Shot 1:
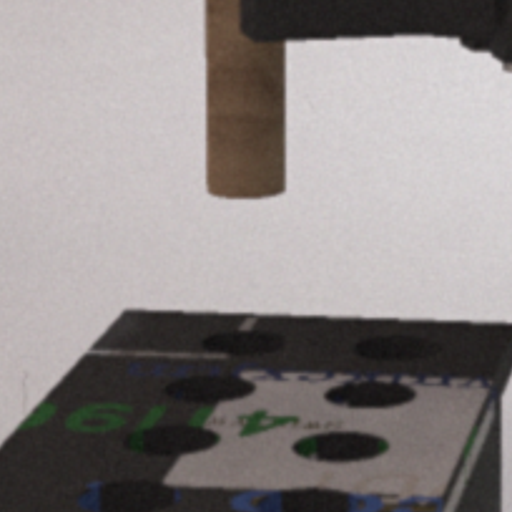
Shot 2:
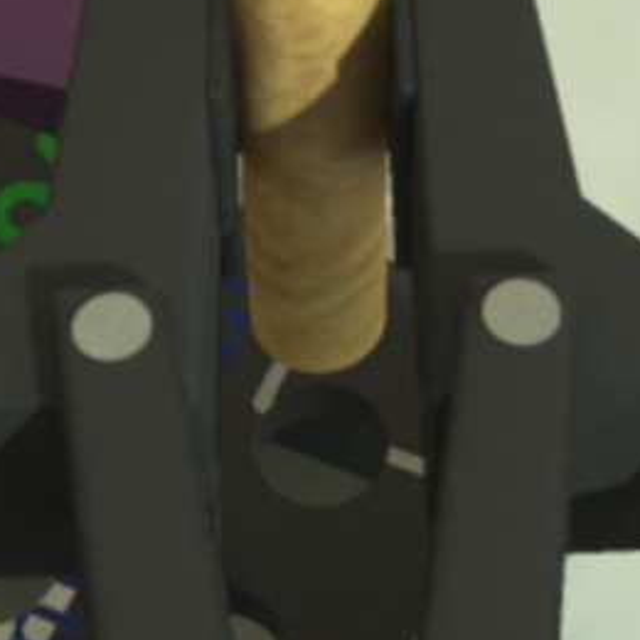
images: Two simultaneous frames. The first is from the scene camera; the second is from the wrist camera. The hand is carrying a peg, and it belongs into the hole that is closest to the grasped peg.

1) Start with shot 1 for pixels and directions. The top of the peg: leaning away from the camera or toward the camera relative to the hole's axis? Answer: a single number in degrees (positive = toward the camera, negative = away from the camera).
0
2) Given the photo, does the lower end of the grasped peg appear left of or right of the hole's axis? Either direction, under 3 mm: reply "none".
none
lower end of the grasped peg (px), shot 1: (246, 190)
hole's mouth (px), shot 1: (244, 342)
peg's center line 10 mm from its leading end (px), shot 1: (246, 121)
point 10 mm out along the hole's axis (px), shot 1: (243, 275)
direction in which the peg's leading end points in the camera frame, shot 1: [-0.01, 0.99, 0.16]
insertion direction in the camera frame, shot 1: [-0.01, 0.99, 0.16]
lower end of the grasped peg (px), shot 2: (318, 314)
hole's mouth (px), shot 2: (321, 443)
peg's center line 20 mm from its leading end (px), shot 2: (314, 173)
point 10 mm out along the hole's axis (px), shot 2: (320, 387)
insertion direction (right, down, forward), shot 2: [-0.02, 0.68, 0.73]
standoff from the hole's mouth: 22.6 mm
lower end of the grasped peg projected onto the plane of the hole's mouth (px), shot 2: (321, 448)
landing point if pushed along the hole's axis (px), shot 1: (247, 342)
